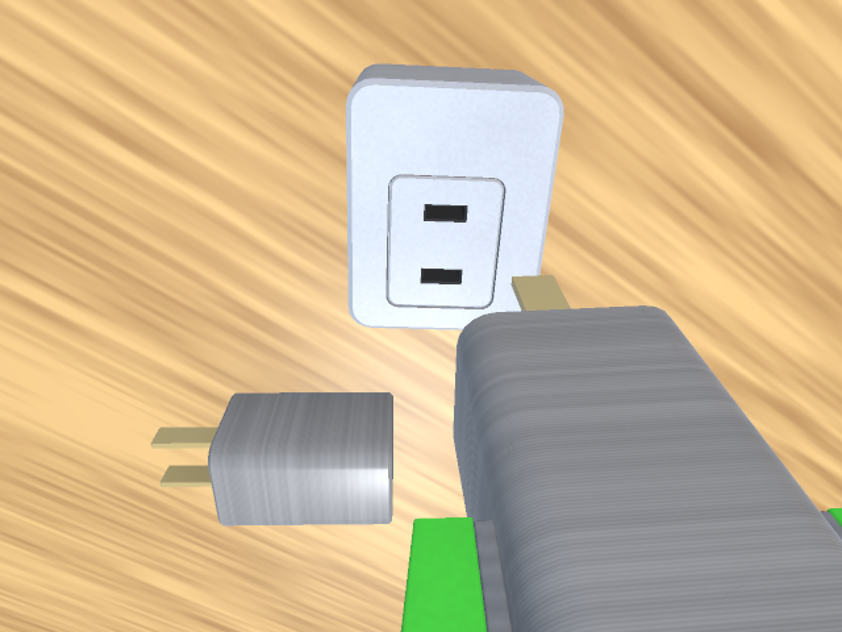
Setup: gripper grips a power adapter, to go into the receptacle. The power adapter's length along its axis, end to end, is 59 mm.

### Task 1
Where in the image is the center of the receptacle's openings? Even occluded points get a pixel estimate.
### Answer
(443, 245)
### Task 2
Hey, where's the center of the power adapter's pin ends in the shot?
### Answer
(527, 313)
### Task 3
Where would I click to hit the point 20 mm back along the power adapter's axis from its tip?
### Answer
(562, 398)
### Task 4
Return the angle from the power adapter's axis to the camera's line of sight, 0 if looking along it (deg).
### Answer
36°
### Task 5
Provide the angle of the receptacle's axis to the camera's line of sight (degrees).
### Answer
21°
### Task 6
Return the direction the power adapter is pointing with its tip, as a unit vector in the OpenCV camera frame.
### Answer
[-0.08, -0.55, 0.83]
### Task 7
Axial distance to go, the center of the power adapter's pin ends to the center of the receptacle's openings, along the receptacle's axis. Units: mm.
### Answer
23.1 mm
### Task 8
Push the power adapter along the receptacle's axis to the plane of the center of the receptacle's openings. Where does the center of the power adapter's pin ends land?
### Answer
(505, 258)
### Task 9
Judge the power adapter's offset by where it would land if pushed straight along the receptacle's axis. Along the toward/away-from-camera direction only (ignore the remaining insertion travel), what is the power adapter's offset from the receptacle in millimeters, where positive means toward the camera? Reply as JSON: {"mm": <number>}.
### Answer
{"mm": -6.2}
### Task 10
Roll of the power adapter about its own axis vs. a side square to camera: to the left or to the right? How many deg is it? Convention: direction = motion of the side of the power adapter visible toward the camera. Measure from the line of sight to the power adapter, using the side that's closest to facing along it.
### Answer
Right, 24°
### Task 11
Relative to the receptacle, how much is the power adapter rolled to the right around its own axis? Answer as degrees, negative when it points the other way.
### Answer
-3
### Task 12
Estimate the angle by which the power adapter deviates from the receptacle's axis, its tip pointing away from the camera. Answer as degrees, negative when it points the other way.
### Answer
-7
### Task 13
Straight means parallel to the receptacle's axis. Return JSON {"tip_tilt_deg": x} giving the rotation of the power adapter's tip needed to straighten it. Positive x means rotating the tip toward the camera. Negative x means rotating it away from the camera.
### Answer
{"tip_tilt_deg": -7}
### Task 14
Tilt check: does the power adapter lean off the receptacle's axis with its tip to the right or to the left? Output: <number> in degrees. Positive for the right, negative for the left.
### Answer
-1
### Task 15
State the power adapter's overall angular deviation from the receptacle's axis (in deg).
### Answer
7°
